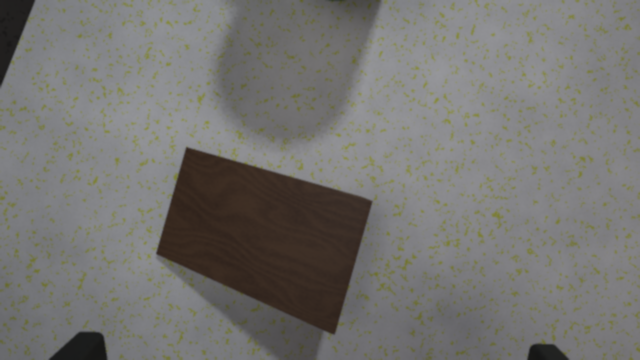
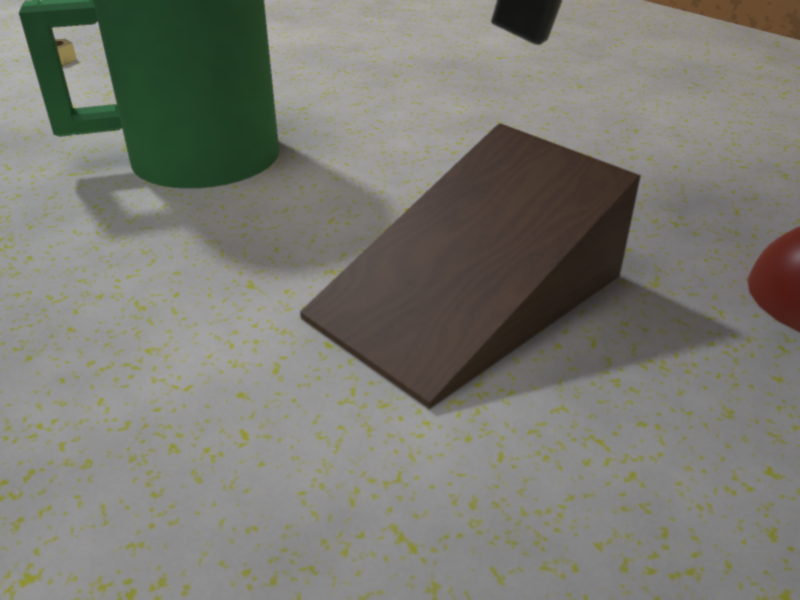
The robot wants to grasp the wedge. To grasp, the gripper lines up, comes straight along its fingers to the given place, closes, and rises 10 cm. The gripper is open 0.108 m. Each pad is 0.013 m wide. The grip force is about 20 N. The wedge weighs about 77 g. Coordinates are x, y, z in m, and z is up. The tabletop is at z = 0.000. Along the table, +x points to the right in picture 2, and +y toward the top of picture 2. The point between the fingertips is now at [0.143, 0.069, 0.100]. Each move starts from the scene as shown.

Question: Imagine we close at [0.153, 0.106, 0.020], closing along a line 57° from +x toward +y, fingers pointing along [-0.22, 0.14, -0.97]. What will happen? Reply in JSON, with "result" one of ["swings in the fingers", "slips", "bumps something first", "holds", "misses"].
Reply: {"result": "bumps something first"}

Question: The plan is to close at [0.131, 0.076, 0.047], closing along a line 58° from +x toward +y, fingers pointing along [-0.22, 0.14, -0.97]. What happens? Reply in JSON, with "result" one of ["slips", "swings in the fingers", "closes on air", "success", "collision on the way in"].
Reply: {"result": "closes on air"}
